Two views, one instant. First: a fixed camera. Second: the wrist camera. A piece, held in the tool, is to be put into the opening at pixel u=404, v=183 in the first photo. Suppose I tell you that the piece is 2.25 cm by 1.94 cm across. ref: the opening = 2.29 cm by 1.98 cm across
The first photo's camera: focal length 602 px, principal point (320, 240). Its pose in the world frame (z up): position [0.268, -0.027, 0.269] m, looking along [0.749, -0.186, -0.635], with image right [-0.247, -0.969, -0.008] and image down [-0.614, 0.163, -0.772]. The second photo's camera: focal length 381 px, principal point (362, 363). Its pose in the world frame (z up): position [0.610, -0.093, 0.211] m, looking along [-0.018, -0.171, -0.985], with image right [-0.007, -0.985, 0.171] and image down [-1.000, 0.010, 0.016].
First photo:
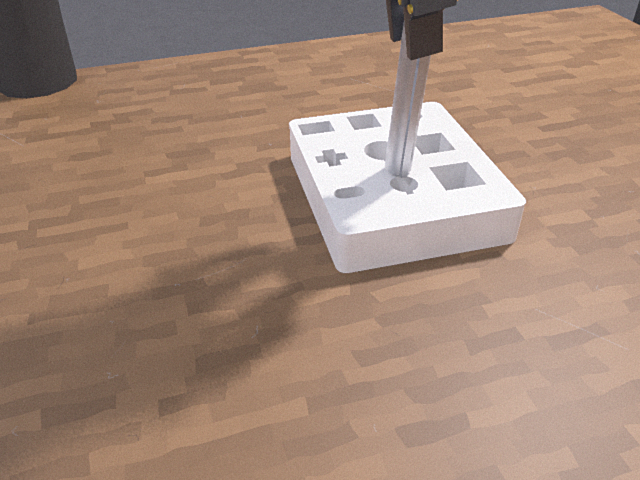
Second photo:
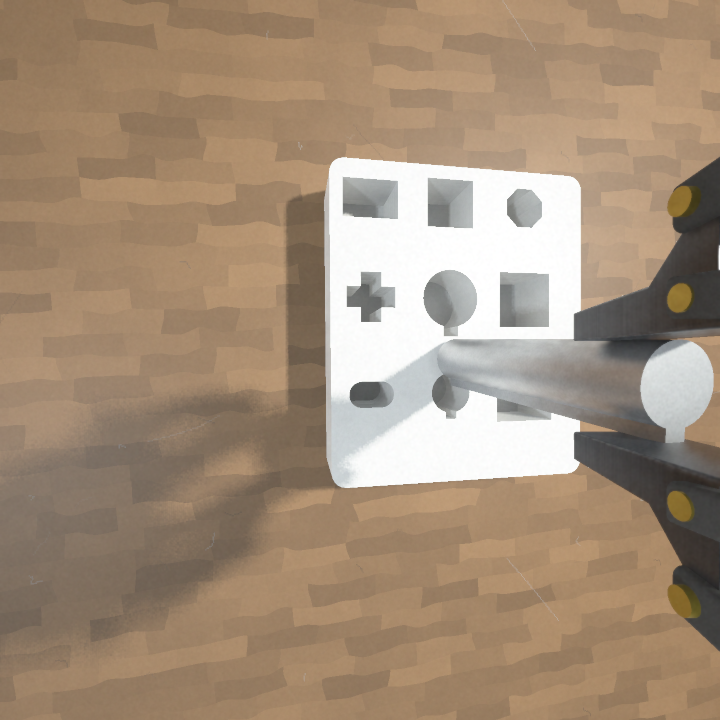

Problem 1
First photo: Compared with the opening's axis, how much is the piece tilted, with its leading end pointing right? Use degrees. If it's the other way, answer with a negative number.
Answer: -3
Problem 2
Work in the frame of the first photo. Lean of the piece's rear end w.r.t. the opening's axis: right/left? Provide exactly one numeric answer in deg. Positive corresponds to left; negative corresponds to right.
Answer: -3
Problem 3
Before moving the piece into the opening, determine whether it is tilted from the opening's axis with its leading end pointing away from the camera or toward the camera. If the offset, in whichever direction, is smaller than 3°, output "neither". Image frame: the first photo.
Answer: neither
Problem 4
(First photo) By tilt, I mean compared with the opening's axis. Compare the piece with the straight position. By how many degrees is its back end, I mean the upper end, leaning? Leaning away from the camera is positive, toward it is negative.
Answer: -2°
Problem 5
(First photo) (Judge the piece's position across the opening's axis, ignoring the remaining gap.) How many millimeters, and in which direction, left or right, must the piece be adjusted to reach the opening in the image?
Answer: 5.5 mm, right
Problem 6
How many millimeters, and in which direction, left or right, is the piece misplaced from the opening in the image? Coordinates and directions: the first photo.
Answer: 5.5 mm, left
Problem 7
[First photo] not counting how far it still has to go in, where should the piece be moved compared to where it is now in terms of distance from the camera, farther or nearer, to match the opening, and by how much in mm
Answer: nearer, 15.8 mm
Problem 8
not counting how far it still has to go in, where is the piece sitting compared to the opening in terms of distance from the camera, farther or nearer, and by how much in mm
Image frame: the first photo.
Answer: farther, 15.8 mm
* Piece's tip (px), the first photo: (397, 167)
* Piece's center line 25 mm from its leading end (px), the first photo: (402, 137)
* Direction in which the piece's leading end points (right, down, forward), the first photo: [-0.04, 0.75, 0.66]
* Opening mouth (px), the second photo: (451, 392)
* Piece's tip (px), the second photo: (455, 358)
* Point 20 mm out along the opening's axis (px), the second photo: (469, 396)
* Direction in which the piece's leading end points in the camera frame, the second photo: [-0.21, -0.06, 0.98]
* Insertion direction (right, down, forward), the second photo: [-0.17, -0.02, 0.99]
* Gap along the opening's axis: 3.2 mm
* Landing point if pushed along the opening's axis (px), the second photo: (453, 358)
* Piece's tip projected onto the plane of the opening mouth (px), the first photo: (397, 171)
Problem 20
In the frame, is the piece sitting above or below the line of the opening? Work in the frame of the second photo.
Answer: Above
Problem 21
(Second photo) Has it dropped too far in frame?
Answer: No
